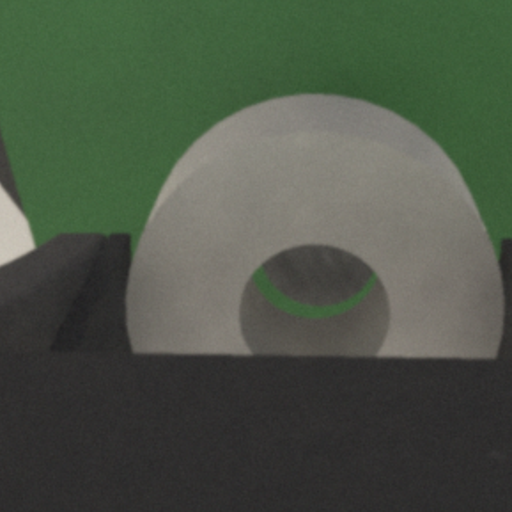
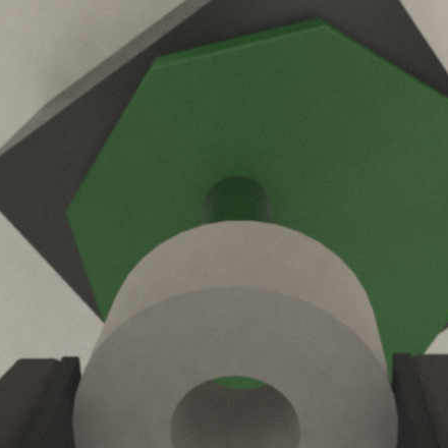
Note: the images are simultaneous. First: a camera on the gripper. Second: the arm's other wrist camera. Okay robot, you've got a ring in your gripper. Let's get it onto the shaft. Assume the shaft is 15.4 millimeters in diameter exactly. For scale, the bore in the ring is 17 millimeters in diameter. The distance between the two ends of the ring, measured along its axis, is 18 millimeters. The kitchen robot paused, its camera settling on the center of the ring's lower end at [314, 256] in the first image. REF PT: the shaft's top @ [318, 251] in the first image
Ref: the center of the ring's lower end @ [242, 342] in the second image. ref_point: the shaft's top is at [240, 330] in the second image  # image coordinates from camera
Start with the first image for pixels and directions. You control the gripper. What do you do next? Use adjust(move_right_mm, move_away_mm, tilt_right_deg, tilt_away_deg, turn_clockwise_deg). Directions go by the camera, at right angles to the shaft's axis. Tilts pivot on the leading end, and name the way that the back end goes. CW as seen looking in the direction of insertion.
adjust(0.3, 0.3, -4, 1, 0)
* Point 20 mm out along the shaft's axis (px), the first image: [305, 313]
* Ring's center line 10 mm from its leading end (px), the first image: [314, 286]
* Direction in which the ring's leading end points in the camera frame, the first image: [0.02, -0.32, 0.95]
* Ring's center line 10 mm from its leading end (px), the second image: [239, 387]
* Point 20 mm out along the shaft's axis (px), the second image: [243, 422]
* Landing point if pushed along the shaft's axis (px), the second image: [242, 331]
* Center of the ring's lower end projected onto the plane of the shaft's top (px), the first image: [316, 249]
